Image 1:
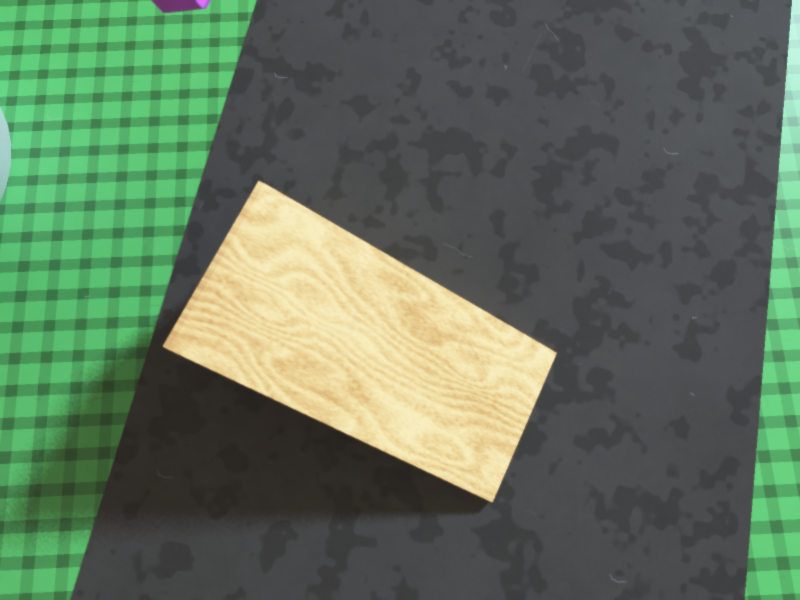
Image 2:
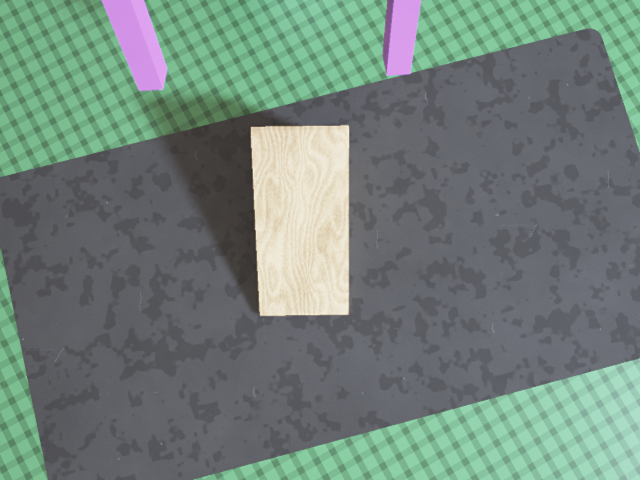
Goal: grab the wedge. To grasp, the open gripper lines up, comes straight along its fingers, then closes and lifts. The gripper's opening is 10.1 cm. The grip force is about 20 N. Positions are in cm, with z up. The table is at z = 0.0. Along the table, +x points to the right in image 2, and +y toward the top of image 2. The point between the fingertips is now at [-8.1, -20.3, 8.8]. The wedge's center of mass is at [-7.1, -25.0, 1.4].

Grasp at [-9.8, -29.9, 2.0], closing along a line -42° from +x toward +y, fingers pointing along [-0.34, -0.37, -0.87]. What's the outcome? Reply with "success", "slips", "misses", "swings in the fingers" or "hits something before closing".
misses
